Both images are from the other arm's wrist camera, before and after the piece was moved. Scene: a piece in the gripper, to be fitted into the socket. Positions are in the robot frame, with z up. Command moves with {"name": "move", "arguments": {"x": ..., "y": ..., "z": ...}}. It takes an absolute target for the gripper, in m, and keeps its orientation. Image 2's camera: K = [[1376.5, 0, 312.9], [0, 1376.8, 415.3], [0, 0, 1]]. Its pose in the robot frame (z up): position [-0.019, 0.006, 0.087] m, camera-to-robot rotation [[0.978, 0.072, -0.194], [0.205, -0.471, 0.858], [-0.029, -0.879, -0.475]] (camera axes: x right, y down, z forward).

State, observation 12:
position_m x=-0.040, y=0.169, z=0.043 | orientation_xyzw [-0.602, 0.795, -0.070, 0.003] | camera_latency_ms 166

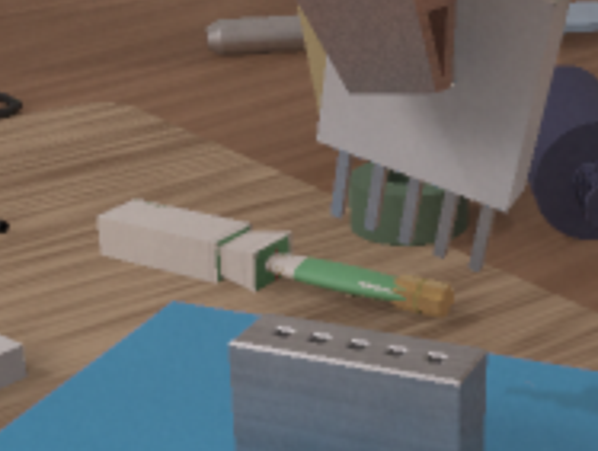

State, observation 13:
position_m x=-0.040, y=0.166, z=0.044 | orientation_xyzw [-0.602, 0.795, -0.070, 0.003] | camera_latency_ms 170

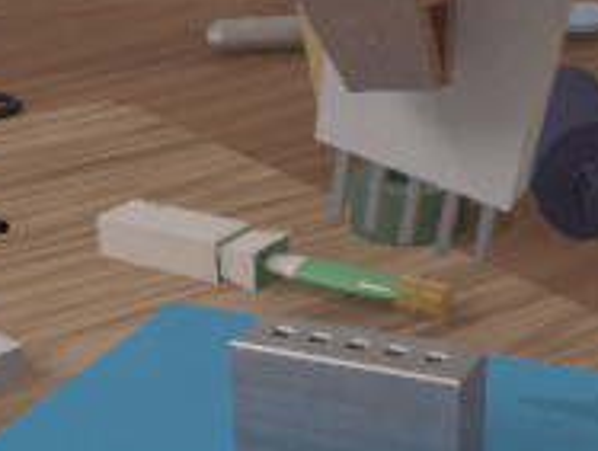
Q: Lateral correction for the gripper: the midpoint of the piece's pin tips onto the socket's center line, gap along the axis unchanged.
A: {"name": "move", "arguments": {"x": -0.044, "y": 0.149, "z": 0.044}}
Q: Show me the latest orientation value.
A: [-0.602, 0.795, -0.070, 0.003]
